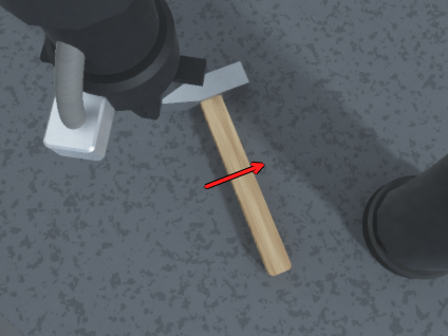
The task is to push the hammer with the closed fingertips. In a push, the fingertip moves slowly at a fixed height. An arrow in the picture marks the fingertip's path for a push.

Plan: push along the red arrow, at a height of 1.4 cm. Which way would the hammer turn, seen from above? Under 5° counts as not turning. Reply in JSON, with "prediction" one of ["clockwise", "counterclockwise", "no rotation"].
{"prediction": "counterclockwise"}
